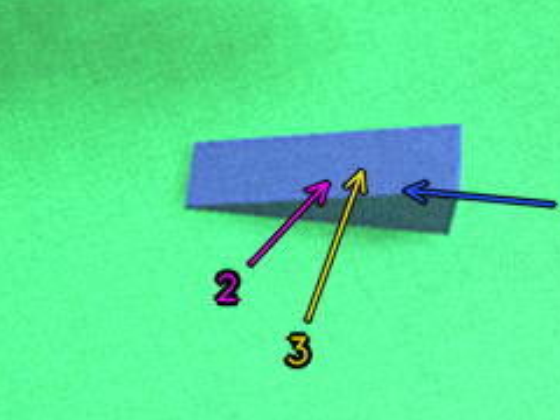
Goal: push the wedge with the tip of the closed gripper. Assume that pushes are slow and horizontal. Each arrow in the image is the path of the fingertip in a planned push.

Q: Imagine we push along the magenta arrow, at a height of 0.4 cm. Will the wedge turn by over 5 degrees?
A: Yes.
